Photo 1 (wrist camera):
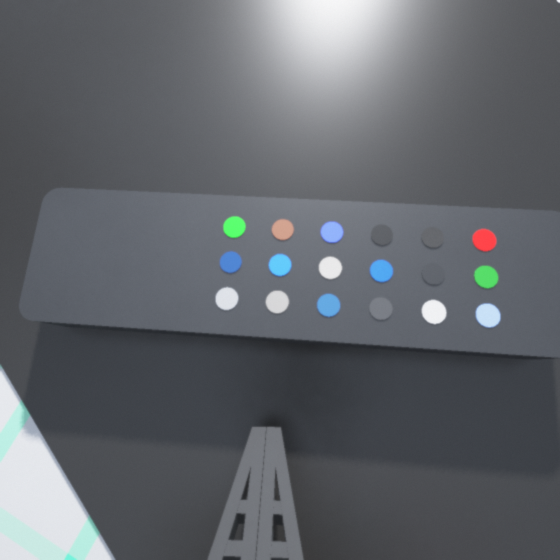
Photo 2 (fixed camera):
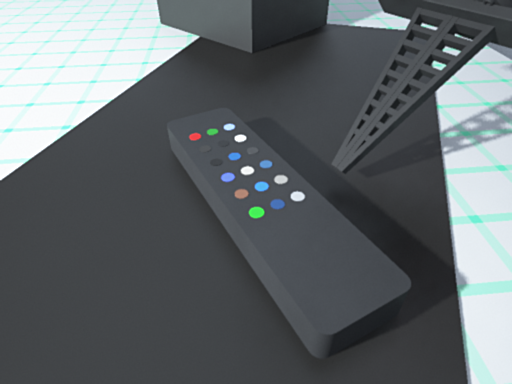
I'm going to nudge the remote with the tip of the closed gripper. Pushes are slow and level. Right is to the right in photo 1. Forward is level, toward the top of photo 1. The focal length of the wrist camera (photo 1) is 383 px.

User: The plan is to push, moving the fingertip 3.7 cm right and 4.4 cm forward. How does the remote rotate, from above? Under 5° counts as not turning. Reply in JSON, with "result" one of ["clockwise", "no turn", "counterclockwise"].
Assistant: {"result": "counterclockwise"}
